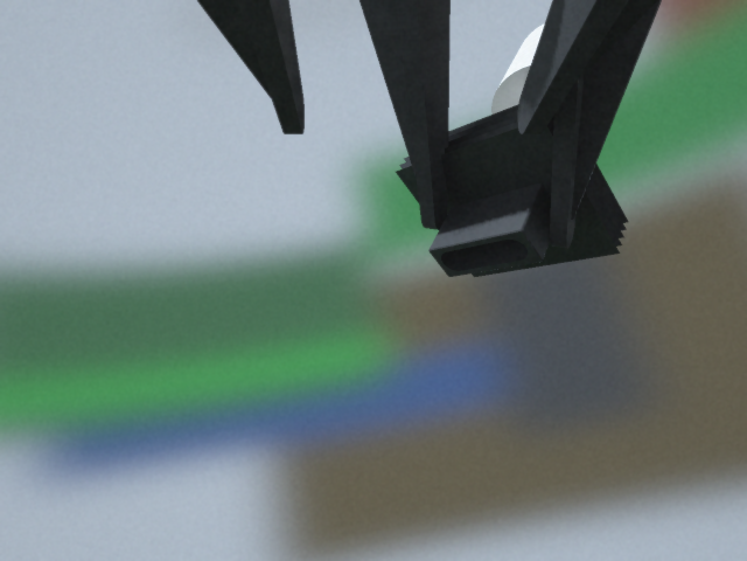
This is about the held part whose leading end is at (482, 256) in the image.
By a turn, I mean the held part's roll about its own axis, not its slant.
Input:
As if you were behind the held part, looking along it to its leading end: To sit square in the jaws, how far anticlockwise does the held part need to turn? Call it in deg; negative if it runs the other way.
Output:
25
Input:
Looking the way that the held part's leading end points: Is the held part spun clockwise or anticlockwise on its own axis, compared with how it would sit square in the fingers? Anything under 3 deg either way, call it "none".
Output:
clockwise
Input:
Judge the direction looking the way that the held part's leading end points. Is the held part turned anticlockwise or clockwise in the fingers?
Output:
clockwise
